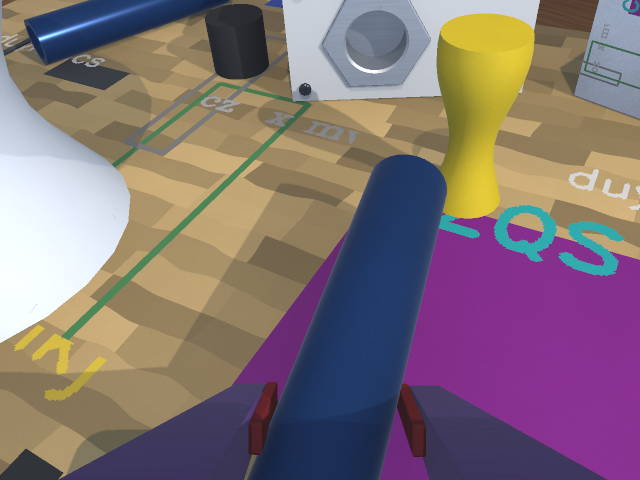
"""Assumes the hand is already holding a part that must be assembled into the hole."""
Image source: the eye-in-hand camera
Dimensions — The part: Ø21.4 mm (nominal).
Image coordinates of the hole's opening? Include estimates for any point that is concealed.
(376, 43)
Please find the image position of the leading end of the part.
(407, 187)
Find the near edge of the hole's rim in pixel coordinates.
(373, 13)
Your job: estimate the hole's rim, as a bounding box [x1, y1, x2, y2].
[346, 13, 406, 71]
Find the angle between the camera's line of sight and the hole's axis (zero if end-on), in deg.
25
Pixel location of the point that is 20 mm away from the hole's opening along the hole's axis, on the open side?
(378, 68)
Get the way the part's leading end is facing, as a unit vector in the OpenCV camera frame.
[0.29, -0.65, 0.70]
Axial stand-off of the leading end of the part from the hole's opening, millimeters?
84.1 mm
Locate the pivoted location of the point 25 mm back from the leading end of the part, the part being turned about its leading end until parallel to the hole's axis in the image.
(414, 251)
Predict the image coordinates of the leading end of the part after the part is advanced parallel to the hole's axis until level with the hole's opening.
(391, 49)
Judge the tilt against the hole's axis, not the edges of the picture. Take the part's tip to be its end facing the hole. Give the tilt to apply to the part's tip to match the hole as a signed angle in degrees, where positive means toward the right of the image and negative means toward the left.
-15°
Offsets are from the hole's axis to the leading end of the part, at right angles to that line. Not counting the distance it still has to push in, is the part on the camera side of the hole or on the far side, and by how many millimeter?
On the far side, 3.4 mm.
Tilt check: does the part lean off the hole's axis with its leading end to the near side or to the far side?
far side
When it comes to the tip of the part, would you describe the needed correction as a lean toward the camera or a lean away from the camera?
Toward
